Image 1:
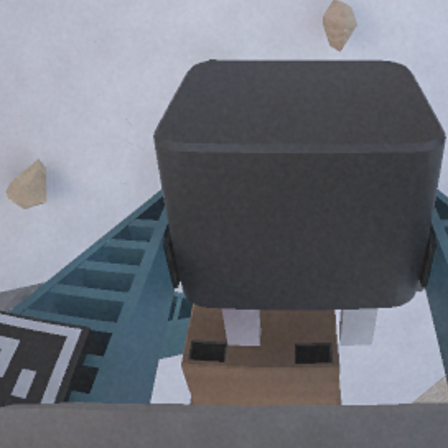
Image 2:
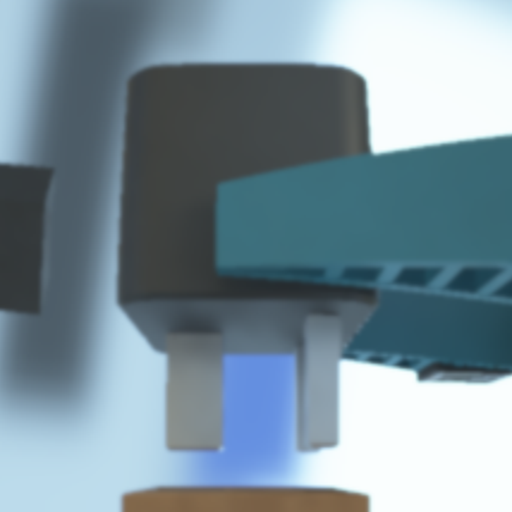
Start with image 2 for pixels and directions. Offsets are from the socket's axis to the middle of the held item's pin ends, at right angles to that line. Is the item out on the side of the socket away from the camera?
Yes
